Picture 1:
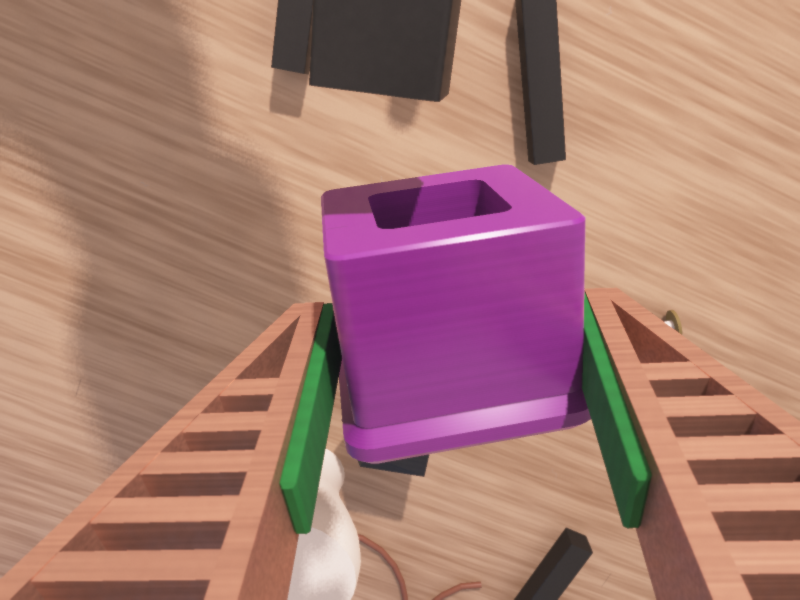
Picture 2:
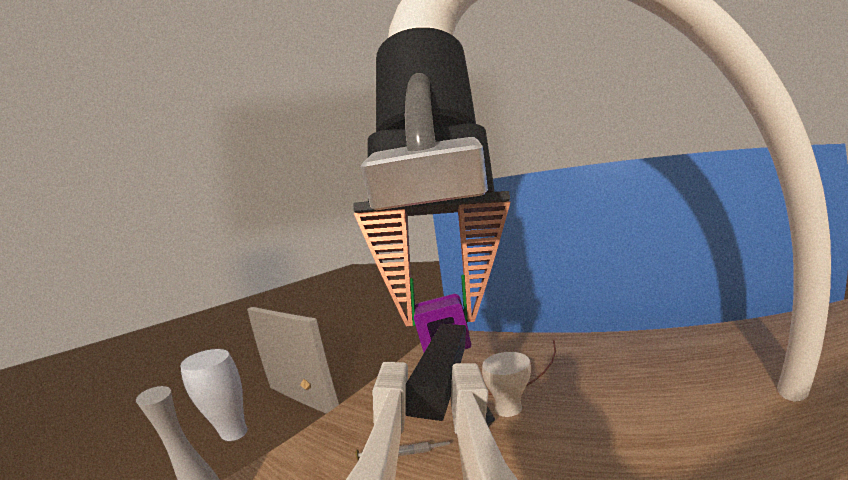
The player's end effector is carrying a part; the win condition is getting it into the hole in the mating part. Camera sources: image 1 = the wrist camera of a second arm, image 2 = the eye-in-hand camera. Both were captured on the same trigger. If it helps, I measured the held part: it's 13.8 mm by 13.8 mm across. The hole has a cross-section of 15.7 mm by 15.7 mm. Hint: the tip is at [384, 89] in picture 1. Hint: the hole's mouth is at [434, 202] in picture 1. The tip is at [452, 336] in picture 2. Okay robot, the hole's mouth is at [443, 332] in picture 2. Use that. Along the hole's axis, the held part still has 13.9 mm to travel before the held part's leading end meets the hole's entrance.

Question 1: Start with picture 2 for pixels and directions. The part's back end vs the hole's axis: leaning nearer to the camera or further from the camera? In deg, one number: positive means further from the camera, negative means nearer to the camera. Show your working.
Tip at [452, 336]
50 mm back along its center line: [433, 381]
If it were straight, that would be at [462, 375]
The difference has a component of 1.9 px further from the camera
At about 2.29 px/mm, that's 1.9 / 2.29 = 0.8 mm
Its back end leans asin(0.8 / 50) = 1° that way, so its tip points nearer to the camera
Answer: 1
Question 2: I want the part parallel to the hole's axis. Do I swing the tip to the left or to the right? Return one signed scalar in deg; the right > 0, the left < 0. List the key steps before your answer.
Tip at [452, 336]
50 mm back along its center line: [433, 381]
If it were straight, that would be at [462, 375]
The difference has a component of 29.3 px to the left
At about 2.63 px/mm, that's 29.3 / 2.63 = 11.1 mm
Its back end leans asin(11.1 / 50) = 13° that way, so its tip points to the right
Answer: -13
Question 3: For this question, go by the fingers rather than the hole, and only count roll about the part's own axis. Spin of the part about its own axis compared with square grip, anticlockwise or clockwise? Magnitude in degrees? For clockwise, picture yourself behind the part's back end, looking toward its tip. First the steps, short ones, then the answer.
Across its tip, its midline runs from [439, 335] to [465, 337]
Square in the fingers, that would run from [439, 335] to [465, 337]
So it's rolled about 0°
Answer: 0°
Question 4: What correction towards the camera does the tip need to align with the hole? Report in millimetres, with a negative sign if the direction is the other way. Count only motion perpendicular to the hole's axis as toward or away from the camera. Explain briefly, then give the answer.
Picture 2: tip at [452, 336], hole at [443, 332]
Picture 1: tip at [384, 89], hole at [434, 202]
Let g be the gap along the axis, d the offset away from picture 2's camera, and s the offset to the right in picture 2
s ≈ 4.6 mm
In picture 2 it looks 3.1 mm out along the axis: 0.29 g + 0.96 d - 0.04 s = 3.1
In picture 1 it looks 13.0 mm out along the axis: 0.96 g + 0.28 d - 0.03 s = 13.0
Solving: g = 13.9 mm, d = -0.8 mm
Answer: -0.8
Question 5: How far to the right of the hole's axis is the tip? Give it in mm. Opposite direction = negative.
4.6
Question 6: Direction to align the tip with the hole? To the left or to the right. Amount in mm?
left, 4.6 mm
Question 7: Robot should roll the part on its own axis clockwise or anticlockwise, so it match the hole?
anticlockwise
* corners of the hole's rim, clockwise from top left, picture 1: [366, 195], [480, 178], [516, 210], [378, 231]
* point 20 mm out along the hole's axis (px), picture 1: [418, 25]
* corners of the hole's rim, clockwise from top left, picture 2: [426, 323], [453, 316], [459, 341], [433, 347]
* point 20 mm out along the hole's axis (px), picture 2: [444, 343]
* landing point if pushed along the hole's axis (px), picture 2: [450, 329]
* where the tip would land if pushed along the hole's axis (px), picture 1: [398, 208]
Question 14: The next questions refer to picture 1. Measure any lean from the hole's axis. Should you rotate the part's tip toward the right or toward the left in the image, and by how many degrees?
Toward the right, 13°
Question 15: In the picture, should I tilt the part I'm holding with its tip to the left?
No
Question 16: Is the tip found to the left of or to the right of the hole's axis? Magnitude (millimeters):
left, 4.6 mm
